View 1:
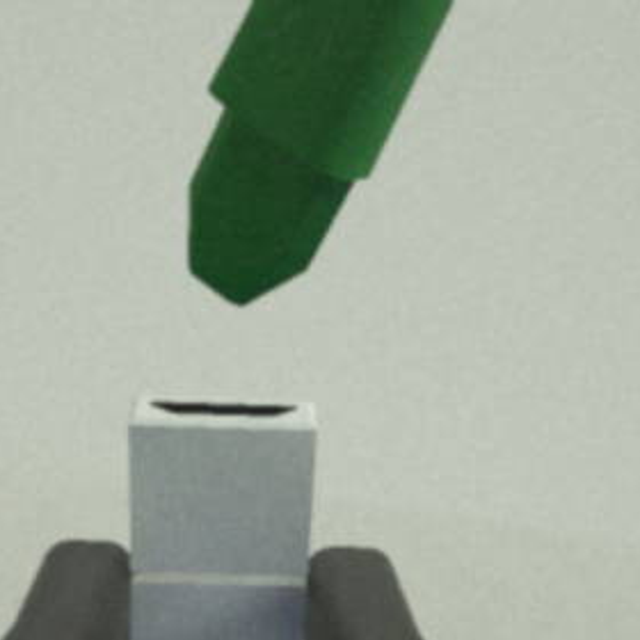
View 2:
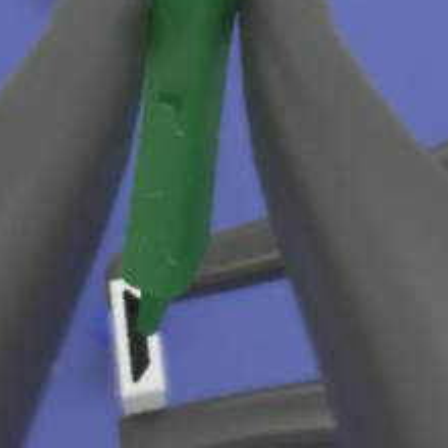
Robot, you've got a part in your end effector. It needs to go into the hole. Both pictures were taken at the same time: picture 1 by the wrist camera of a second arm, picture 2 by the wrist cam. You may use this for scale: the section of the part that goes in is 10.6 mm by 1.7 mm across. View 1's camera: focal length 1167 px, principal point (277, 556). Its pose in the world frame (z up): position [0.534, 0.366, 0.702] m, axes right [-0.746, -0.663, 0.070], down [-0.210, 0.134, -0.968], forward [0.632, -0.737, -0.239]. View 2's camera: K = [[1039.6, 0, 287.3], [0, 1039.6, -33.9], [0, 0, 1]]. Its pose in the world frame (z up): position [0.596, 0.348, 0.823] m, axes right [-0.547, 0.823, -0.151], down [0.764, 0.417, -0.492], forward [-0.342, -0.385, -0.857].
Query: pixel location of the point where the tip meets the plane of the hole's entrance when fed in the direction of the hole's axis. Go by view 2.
(158, 338)
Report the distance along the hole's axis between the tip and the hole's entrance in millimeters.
10.2 mm
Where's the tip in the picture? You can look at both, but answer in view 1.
(212, 287)
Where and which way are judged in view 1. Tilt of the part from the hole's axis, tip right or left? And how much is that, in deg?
left, 24°
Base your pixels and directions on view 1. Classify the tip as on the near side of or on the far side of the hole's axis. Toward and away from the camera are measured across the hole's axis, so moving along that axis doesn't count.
near side
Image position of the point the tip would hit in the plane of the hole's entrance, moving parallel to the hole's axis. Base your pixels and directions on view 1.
(210, 421)
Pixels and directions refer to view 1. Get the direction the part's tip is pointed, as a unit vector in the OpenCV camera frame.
[-0.45, 0.72, 0.52]
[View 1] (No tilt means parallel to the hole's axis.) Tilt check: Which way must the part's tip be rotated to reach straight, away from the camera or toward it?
The tip must be rotated 8° toward the camera.
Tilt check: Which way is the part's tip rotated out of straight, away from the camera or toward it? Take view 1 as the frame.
The tip is rotated 8° away from the camera.
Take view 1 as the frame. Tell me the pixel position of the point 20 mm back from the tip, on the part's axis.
(348, 15)
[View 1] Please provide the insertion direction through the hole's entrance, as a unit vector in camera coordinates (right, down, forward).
[-0.05, 0.88, 0.48]
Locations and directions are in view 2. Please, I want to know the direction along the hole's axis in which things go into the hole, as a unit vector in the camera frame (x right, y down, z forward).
[-0.11, 0.51, 0.86]
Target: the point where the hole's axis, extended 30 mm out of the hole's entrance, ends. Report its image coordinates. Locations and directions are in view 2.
(131, 273)
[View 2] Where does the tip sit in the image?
(158, 321)
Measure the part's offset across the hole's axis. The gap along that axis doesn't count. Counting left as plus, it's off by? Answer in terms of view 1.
1.0 mm
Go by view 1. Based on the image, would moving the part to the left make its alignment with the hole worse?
Yes
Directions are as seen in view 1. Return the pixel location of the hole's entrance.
(223, 409)
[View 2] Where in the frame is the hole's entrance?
(136, 334)
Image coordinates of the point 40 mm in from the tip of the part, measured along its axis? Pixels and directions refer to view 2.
(189, 60)
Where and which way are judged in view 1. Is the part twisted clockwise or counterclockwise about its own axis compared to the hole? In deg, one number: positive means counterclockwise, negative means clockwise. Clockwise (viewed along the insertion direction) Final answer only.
-30
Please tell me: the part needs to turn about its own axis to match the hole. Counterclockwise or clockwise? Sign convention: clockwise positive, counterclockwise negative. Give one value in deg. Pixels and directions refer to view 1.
-30
